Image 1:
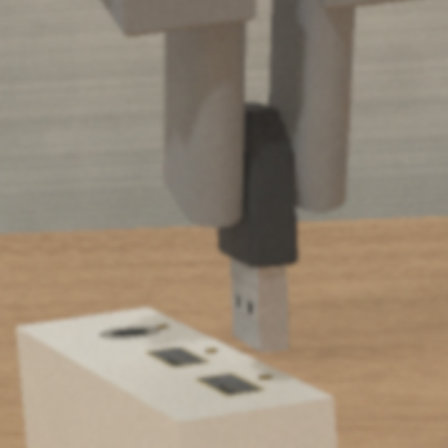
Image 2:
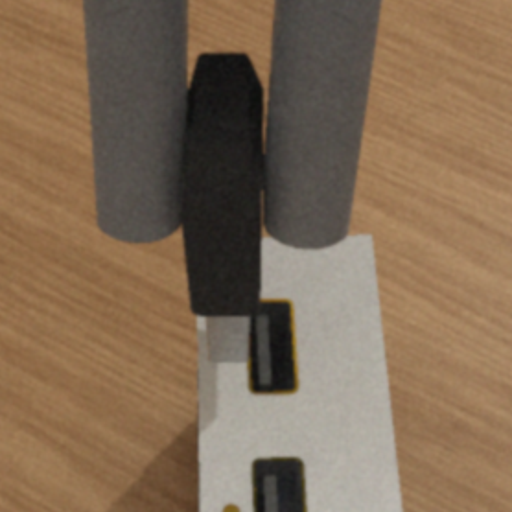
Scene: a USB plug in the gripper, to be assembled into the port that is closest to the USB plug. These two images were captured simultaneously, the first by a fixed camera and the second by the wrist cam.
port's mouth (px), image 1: (229, 384)
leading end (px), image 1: (261, 343)
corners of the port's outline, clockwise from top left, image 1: (196, 378), (230, 373), (263, 390), (228, 396)
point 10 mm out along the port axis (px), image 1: (224, 314)
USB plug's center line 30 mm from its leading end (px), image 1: (252, 129)
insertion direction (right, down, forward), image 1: [0.09, 0.98, 0.16]
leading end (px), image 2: (229, 319)
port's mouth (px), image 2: (271, 345)
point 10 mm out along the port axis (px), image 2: (275, 297)
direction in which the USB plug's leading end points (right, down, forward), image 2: [0.05, 0.42, 0.91]
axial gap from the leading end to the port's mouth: 0.52 cm
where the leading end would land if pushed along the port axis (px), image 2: (229, 343)
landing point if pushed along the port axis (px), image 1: (264, 379)
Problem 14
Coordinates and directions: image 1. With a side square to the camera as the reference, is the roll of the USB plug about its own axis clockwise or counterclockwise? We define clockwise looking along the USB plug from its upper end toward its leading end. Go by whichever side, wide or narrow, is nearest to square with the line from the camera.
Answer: counterclockwise
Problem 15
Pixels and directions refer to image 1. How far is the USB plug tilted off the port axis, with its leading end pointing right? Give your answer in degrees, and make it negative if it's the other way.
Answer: -2
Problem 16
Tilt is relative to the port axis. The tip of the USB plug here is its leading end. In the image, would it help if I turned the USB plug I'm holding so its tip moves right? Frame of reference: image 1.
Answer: Yes
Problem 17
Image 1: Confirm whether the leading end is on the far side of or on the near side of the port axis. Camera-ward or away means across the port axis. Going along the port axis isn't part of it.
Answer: far side
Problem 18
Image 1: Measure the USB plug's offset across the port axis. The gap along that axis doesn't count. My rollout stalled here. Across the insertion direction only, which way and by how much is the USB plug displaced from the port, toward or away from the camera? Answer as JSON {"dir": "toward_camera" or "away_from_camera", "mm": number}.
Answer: {"dir": "away_from_camera", "mm": 1.3}
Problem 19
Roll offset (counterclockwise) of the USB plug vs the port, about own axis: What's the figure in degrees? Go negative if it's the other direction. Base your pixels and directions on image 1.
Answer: -3
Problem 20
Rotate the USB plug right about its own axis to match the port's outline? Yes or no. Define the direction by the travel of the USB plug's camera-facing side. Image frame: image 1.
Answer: yes
